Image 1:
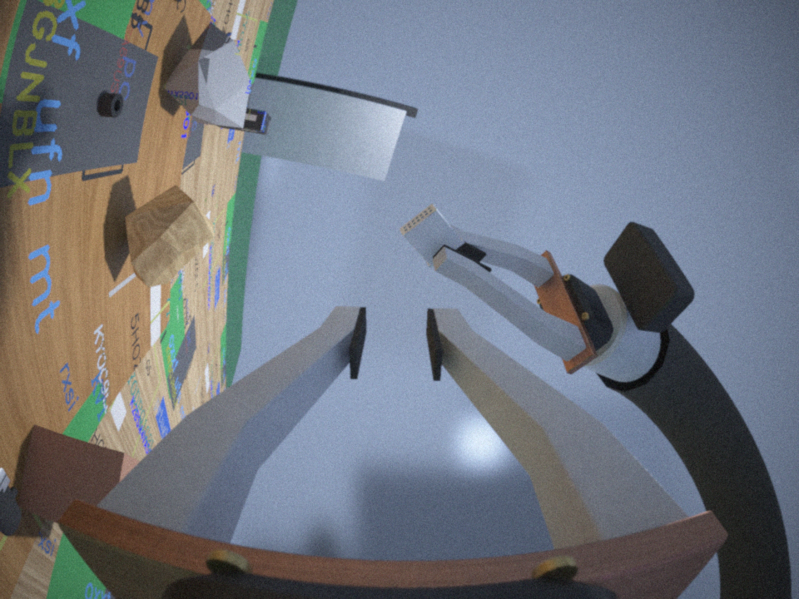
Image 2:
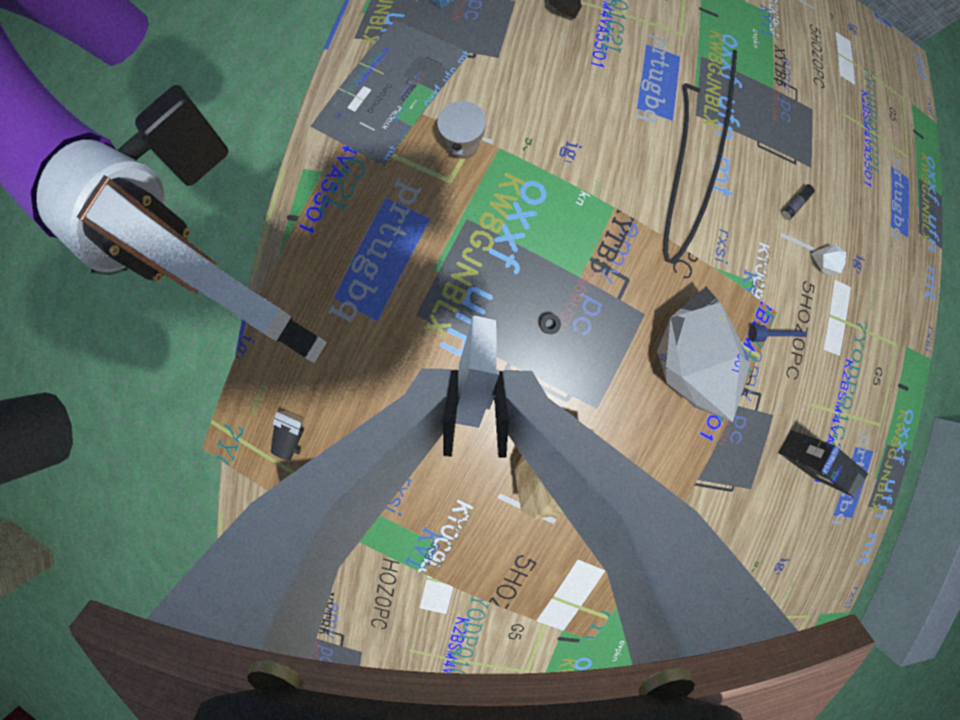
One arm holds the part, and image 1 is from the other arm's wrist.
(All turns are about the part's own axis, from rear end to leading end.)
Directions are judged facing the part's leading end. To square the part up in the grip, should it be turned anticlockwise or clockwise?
clockwise

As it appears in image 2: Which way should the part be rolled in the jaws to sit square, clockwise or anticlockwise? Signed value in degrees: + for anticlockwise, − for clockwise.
13

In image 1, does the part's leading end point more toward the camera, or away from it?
toward

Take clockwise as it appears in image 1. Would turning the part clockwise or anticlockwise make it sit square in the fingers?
clockwise

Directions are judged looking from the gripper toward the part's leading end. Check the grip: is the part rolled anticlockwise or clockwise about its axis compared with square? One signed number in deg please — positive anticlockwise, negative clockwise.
-13
